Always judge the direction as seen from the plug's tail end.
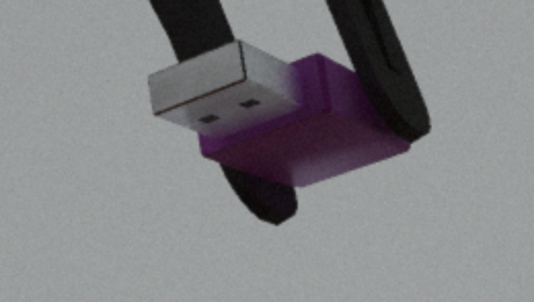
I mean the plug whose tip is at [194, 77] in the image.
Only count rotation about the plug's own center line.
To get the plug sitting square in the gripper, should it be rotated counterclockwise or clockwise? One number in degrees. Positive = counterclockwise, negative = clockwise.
-13

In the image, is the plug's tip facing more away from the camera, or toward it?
Toward

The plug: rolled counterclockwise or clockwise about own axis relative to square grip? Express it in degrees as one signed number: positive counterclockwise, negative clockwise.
13
